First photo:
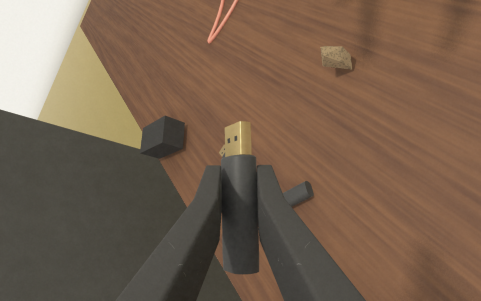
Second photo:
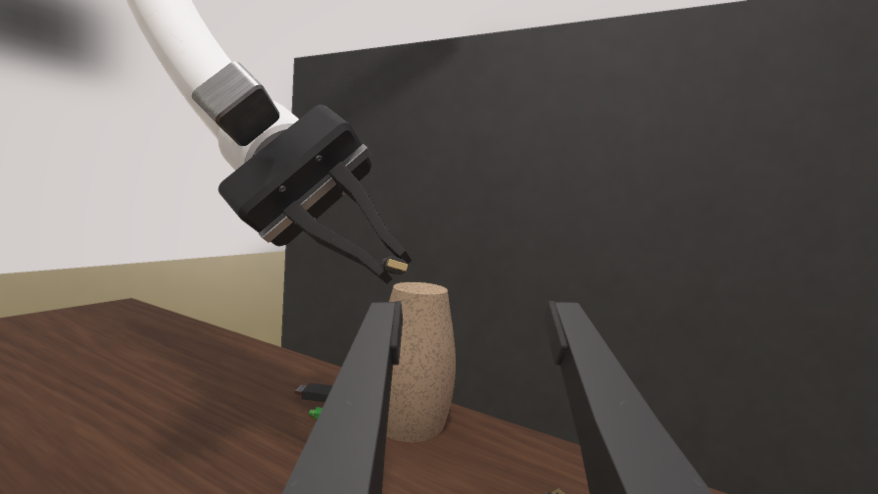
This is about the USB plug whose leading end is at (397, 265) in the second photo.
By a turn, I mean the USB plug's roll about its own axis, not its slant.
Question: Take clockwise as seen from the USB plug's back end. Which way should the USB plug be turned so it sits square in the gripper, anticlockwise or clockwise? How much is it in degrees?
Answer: 30 deg anticlockwise
